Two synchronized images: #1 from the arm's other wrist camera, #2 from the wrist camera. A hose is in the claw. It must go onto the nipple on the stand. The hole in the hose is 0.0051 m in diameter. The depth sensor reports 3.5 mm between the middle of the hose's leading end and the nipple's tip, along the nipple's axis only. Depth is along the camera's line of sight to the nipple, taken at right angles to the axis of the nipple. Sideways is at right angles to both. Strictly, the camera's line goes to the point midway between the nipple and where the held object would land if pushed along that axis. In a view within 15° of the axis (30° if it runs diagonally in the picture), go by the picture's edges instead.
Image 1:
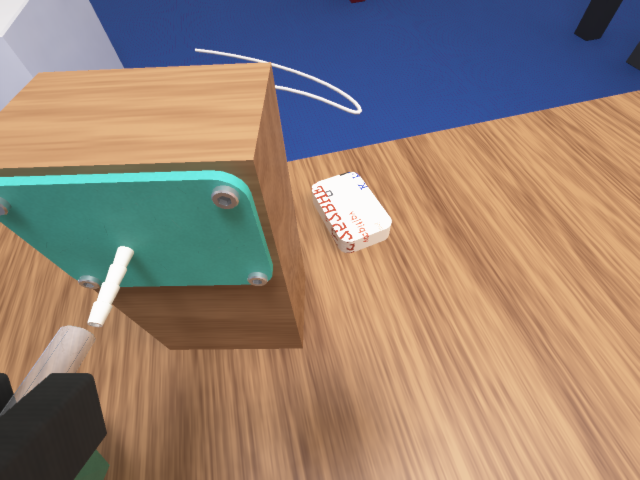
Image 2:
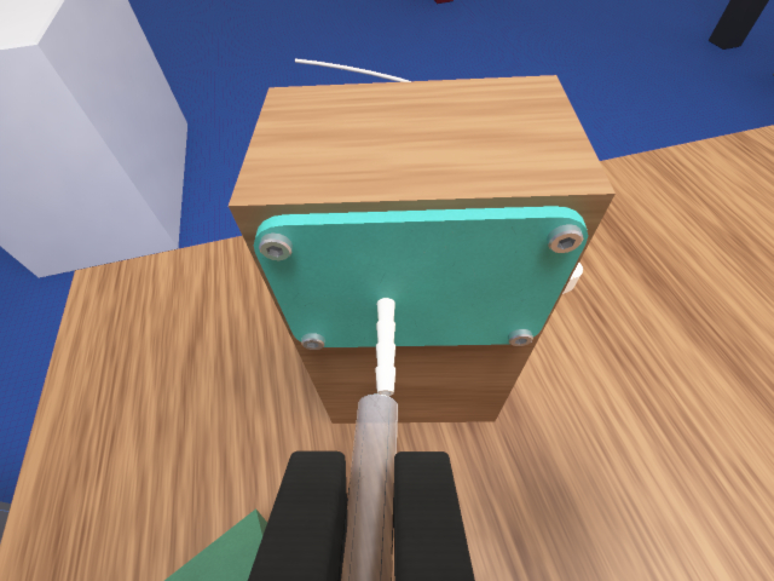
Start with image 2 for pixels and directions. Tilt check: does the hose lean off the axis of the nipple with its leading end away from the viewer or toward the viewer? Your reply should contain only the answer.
away
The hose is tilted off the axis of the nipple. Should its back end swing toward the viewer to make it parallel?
no
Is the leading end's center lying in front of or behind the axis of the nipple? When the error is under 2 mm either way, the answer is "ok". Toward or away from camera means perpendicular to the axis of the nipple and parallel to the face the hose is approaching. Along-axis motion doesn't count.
in front
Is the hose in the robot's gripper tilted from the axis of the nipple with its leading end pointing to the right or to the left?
right
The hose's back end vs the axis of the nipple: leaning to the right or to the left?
left
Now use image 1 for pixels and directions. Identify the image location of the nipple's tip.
[94, 324]
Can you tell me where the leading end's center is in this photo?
[78, 333]
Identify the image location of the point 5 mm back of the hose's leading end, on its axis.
[66, 352]
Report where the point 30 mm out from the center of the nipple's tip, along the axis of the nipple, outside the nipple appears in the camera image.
[39, 456]
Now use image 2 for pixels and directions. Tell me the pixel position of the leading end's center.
[378, 404]
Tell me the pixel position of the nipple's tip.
[385, 393]
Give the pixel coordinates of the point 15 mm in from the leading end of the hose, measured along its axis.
[372, 476]
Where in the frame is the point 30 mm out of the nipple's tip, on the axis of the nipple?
[384, 552]
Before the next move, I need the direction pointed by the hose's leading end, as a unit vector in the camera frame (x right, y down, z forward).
[0.05, -0.69, 0.72]
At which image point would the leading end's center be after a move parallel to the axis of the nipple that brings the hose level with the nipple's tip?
[378, 388]
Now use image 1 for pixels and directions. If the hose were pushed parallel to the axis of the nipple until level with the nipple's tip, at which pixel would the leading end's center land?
[84, 321]
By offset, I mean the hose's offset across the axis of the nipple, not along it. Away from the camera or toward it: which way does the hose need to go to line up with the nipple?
away
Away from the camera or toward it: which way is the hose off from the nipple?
toward
